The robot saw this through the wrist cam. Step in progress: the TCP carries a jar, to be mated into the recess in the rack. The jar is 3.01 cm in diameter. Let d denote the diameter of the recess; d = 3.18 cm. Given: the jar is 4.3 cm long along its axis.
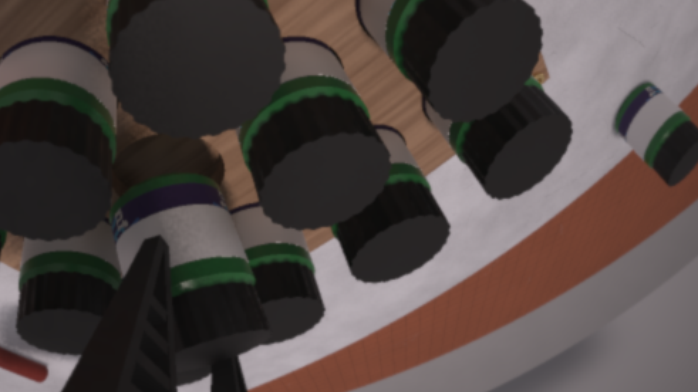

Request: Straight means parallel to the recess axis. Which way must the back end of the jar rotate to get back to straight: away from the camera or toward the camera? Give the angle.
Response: Toward the camera, 12.2°

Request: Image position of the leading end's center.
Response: (163, 200)

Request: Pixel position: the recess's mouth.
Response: (168, 176)

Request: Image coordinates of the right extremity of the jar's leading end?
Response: (210, 188)

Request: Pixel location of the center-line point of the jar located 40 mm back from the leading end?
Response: (208, 341)

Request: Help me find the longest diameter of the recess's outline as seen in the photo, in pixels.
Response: 115 px

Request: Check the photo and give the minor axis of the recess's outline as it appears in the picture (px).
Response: 80 px

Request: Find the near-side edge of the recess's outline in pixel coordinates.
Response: (163, 133)

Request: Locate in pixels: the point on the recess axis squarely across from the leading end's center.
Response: (170, 198)

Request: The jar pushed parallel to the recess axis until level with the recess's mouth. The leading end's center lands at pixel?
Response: (161, 178)
